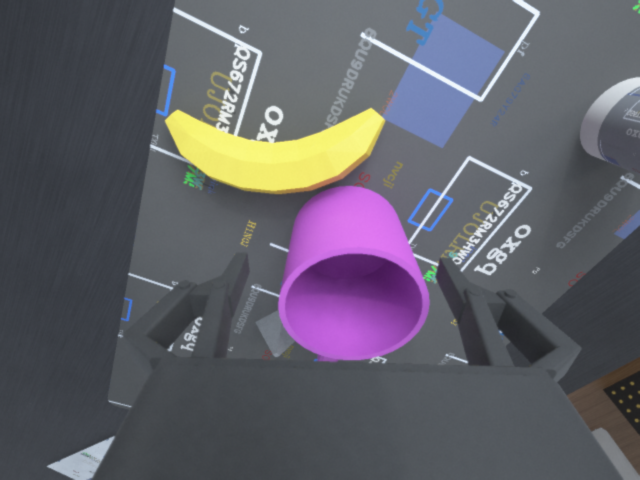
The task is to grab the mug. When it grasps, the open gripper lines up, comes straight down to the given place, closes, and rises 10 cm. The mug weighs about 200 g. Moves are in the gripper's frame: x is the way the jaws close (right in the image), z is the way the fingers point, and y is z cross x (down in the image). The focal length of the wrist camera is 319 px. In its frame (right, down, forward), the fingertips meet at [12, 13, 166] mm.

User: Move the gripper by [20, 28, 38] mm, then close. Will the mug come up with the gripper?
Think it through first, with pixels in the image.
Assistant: Open fingertips: [295, 266] and [442, 269]
Their height above the table: 33 mm
Way in: a finger hits the mug at [282, 322].
Answer: No
